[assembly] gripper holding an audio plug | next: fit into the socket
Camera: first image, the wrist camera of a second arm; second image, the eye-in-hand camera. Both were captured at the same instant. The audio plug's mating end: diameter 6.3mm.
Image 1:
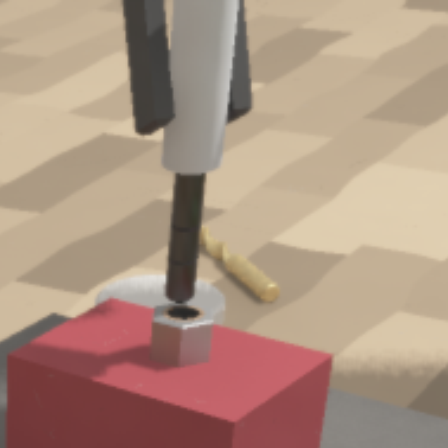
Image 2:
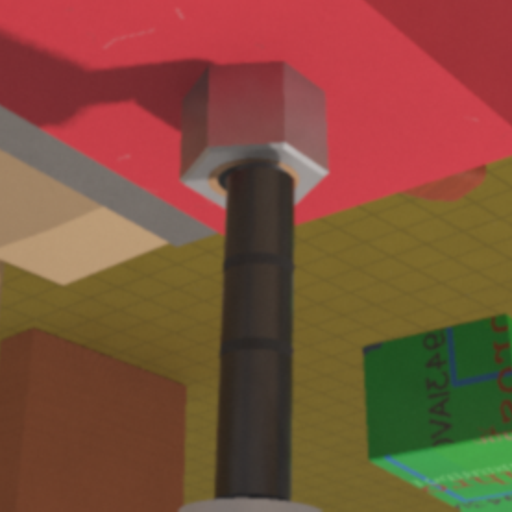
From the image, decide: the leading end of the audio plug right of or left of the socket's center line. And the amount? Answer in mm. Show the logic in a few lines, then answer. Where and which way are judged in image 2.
Leading end at (261, 171), socket at (253, 180)
Gap along the axis ≈ 1.5 mm
Pushed straight in, it lands at (261, 157)
Its miss has a component of 7.5 px right
Scale that way ≈ 10.55 px/mm
Offset = 7.5 / 10.55 = 0.7 mm
=> 0.7 mm right
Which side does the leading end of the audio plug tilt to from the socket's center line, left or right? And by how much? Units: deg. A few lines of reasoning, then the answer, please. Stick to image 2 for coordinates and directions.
Leading end at (261, 171)
20 mm back along its center line: (255, 389)
If it were straight, that would be at (262, 384)
The difference has a component of 7.0 px left
At about 11.82 px/mm, that's 7.0 / 11.82 = 0.6 mm
Its tail end leans asin(0.6 / 20) = 2° that way, so its leading end points right
=> 2 deg right
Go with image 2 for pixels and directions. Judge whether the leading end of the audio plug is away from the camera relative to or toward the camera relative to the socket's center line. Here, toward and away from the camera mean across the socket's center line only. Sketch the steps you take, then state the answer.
Image 2: leading end at (261, 171), socket at (253, 180)
Image 1: leading end at (179, 298), socket at (183, 313)
Let g be the gap along the axis, d the offset away from image 2's camera, and s the offset to the right in image 2
s ≈ 0.7 mm
In image 2 it looks -0.8 mm out along the axis: 0.89 g + 0.46 d = -0.8
In image 1 it looks 3.1 mm out along the axis: 0.92 g - 0.35 d + 0.15 s = 3.1
Solving: g = 1.5 mm, d = -4.6 mm
=> Toward
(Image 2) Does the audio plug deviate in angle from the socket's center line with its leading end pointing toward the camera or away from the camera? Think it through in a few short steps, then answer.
If it were straight, the audio plug would be seen about 62° from end-on
It's seen about 66° from end-on
Its tail end leans 66 - 62 = 4° away from the camera, so its leading end points toward the camera
=> Toward
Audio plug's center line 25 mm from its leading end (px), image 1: (189, 186)
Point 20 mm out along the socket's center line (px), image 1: (191, 221)
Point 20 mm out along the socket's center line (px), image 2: (254, 385)
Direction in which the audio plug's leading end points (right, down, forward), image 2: [0.03, -0.84, 0.54]
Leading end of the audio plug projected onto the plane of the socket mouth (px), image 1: (178, 305)
